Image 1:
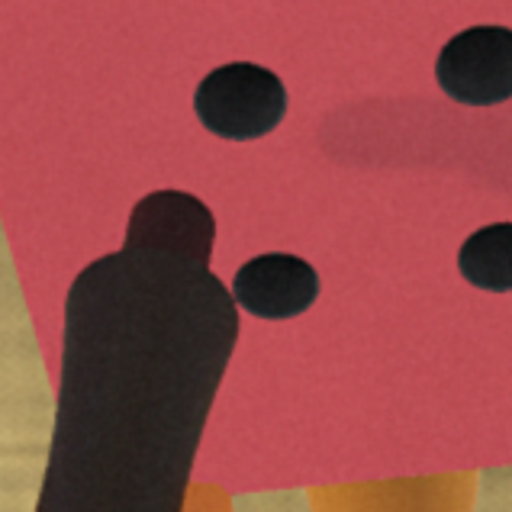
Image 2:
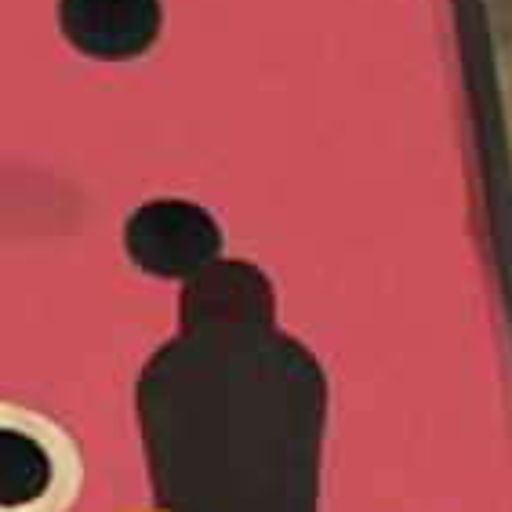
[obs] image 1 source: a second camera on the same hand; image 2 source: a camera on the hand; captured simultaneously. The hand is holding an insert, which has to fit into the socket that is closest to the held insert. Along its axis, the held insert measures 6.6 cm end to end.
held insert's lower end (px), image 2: (226, 295)
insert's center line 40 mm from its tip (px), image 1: (110, 502)
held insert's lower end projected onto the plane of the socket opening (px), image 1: (177, 135)
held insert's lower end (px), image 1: (172, 223)

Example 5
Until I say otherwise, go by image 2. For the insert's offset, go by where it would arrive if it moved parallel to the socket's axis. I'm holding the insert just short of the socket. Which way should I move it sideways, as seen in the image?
Left.

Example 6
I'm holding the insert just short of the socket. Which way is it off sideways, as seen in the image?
Right.

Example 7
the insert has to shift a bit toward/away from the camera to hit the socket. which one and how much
away, 5.2 mm
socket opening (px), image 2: (172, 240)
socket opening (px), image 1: (240, 101)
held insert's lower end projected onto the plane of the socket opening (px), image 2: (238, 203)
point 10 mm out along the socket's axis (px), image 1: (239, 158)
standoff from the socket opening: 15.2 mm
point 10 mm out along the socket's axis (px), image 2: (162, 299)
